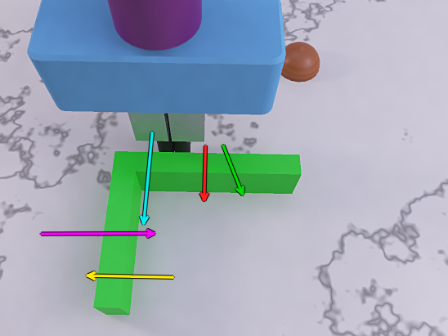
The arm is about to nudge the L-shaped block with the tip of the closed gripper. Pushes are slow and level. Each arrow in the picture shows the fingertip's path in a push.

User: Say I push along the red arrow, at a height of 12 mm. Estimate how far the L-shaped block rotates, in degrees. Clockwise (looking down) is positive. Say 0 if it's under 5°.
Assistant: 17
